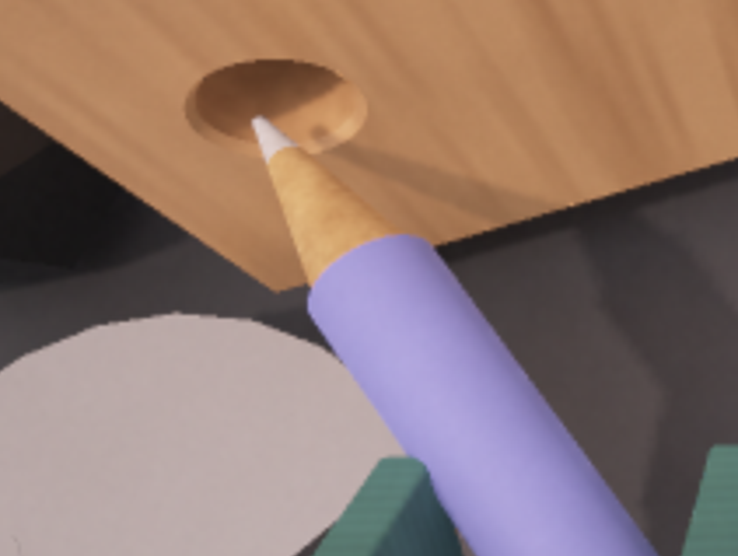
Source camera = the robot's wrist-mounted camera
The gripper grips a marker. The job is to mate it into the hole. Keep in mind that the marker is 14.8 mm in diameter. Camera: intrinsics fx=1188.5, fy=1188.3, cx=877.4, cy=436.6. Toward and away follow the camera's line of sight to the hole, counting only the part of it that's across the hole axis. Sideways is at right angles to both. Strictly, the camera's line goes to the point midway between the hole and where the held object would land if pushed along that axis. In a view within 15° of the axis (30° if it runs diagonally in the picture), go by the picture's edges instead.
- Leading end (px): (259, 121)
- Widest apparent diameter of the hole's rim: 161 px
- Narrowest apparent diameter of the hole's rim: 86 px

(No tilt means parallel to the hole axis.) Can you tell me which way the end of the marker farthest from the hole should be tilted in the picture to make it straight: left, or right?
Left
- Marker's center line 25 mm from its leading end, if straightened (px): (291, 315)
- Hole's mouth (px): (278, 111)
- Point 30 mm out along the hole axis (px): (319, 346)

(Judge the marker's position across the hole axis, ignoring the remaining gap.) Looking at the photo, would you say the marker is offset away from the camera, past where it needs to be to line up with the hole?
Yes

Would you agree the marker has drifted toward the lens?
No
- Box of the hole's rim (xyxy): [196, 65, 356, 152]
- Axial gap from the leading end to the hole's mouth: 0.4 mm
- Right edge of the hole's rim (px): (357, 108)
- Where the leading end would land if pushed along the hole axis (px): (258, 118)
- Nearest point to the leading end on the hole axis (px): (279, 114)
